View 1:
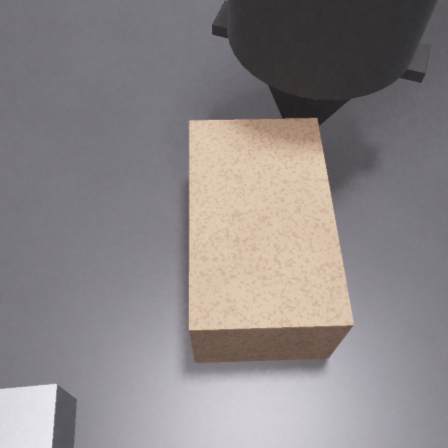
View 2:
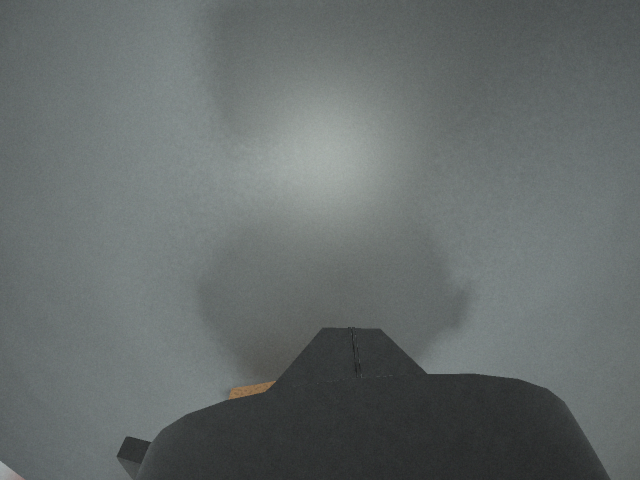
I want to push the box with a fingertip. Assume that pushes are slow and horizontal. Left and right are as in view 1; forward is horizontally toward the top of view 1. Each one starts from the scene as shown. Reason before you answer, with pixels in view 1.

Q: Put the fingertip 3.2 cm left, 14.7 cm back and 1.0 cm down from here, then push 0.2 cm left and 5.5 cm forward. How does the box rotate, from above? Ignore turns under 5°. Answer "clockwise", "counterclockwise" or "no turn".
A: Center of mass: [257, 237]
Path: [243, 435] to [236, 297]
Looking along the push, its line passes 1.0 cm left of the center of mass.
Pushing on the left turns it clockwise.
Answer: clockwise

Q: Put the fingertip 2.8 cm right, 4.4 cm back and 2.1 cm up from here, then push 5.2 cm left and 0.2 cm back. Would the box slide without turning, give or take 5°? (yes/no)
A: Center of mass: [257, 237]
Path: [382, 163] to [260, 166]
Looking along the push, its line passes 2.6 cm right of the center of mass.
Pushing on the right turns it counterclockwise.
Answer: no

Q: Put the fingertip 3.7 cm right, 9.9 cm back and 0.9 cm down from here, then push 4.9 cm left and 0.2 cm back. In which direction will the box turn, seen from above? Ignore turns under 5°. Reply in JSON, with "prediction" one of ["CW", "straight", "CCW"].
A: Center of mass: [257, 237]
Path: [406, 311] to [290, 315]
Looking along the push, its line passes 3.0 cm left of the center of mass.
Pushing on the left turns it clockwise.
Answer: {"prediction": "CW"}

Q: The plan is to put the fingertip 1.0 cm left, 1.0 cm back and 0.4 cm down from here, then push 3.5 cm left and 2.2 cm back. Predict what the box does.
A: Center of mass: [257, 237]
Path: [283, 139] to [212, 173]
Looking along the push, its line passes 4.5 cm right of the center of mass.
Pushing on the right turns it counterclockwise.
Answer: It slides, and turns counterclockwise by about 20° (seen from above).

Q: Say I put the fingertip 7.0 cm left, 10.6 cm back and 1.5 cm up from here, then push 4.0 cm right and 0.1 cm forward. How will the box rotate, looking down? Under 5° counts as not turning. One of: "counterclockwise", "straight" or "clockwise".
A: Center of mass: [257, 237]
Path: [141, 304] to [250, 301]
Looking along the push, its line passes 3.2 cm right of the center of mass.
Pushing on the right turns it counterclockwise.
Answer: counterclockwise

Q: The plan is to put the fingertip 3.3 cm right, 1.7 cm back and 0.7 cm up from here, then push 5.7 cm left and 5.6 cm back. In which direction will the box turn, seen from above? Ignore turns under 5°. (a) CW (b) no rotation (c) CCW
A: Center of mass: [257, 237]
Path: [374, 135] to [261, 235]
Looking along the push, its line passes 0.1 cm left of the center of mass.
The fingertip meets that side 42° from head-on, so it slides along it, and the force ends up right of the center of mass.
That turns it counterclockwise.
Answer: c

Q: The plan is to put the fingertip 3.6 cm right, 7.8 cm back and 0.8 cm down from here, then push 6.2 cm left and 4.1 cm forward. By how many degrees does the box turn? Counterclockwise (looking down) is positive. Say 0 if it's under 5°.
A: Center of mass: [257, 237]
Path: [394, 265] to [252, 187]
Looking along the push, its line passes 2.9 cm right of the center of mass.
Pushing on the right turns it counterclockwise.
Answer: 41
